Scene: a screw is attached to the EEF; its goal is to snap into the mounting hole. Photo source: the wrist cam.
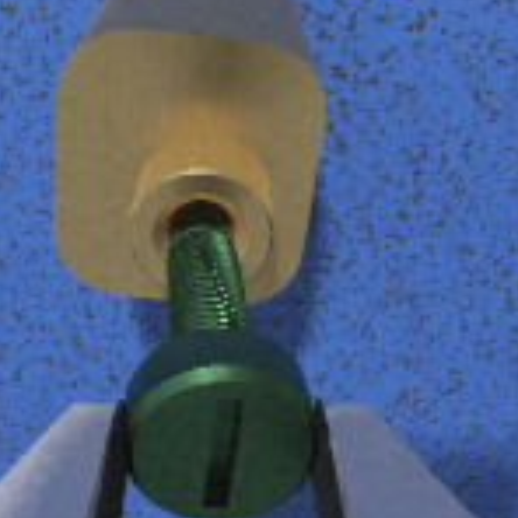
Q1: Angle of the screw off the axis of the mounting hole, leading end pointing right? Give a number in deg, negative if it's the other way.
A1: -4
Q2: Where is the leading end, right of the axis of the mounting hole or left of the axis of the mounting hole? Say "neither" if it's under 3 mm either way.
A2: neither
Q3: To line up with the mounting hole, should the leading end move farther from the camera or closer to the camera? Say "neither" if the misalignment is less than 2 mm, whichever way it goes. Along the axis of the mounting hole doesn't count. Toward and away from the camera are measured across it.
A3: neither
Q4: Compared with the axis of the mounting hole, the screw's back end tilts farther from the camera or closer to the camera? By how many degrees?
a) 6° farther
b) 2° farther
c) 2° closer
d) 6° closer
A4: d
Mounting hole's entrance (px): (200, 236)
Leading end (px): (202, 257)
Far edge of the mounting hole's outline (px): (198, 266)
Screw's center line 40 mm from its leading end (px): (219, 426)
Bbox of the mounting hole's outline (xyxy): [166, 205, 235, 266]
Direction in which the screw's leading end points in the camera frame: [-0.06, -0.42, 0.91]
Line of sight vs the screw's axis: 25°
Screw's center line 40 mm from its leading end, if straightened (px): (189, 455)
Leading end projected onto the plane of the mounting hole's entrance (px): (203, 229)
